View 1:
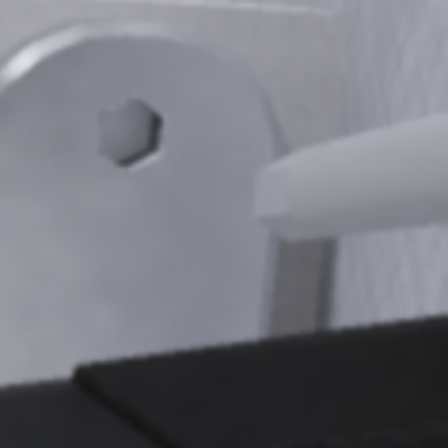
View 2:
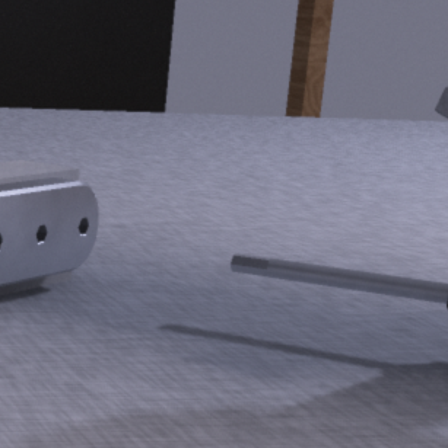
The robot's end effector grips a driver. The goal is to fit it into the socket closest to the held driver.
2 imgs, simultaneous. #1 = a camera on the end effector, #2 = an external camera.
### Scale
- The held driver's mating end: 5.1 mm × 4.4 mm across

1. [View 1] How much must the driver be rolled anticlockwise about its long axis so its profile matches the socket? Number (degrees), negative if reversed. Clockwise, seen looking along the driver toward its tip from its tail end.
-1

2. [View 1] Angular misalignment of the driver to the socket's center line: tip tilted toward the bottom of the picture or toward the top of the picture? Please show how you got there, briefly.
Tip at [290, 196]
30 mm back along its center line: [422, 173]
If it were straight, that would be at [418, 259]
The difference has a component of 86.0 px toward the top of the picture
At about 21.57 px/mm, that's 86.0 / 21.57 = 4.0 mm
Its tail end leans asin(4.0 / 30) = 8° that way, so its tip points toward the bottom of the picture
Final answer: Down

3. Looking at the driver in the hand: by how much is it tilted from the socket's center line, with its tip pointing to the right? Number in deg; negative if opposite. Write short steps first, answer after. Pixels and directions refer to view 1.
Tip at [290, 196]
30 mm back along its center line: [422, 173]
If it were straight, that would be at [418, 259]
The difference has a component of 2.6 px to the right
At about 19.95 px/mm, that's 2.6 / 19.95 = 0.1 mm
Its tail end leans asin(0.1 / 30) = 0° that way
Final answer: 0
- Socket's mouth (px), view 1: [131, 133]
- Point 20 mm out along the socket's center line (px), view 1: [173, 155]
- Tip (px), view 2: [233, 262]
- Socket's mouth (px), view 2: [83, 226]
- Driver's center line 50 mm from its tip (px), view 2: [427, 290]
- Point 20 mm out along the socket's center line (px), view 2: [144, 237]
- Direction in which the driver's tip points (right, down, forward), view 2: [-0.84, -0.17, 0.52]
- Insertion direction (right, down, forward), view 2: [-0.76, -0.20, 0.62]
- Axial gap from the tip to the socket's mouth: 47.2 mm
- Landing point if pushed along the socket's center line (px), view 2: [83, 235]
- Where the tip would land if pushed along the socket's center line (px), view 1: [164, 135]

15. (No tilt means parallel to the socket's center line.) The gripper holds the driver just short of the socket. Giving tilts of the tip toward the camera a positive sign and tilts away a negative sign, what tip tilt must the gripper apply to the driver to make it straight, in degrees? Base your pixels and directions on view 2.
-7°

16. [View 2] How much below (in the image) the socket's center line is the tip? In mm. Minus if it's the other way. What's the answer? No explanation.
2.5

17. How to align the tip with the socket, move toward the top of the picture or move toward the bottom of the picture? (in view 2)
Up
